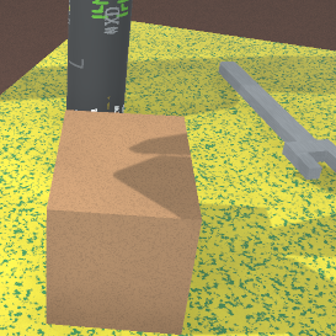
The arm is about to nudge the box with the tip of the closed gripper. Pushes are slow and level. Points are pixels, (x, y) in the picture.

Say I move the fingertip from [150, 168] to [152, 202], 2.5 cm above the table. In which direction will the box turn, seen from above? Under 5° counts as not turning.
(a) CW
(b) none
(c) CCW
a

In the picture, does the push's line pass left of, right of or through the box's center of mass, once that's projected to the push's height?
Right of it

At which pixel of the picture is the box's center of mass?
[119, 214]

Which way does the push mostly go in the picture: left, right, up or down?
down
